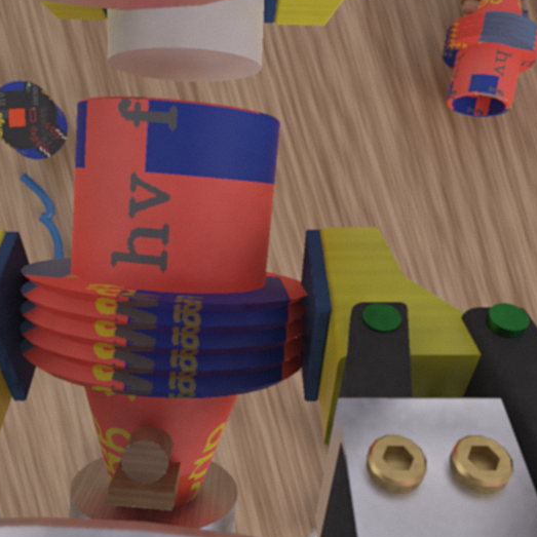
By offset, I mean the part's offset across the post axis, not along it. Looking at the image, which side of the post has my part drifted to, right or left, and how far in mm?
Left, 0.6 mm

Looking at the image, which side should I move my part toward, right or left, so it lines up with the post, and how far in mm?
Right, 0.6 mm

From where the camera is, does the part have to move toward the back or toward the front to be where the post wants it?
back

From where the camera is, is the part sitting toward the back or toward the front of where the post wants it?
front

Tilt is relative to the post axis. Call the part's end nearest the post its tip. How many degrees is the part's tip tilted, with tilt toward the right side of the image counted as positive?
2.8°

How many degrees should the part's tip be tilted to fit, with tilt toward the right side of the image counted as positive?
-2.8°
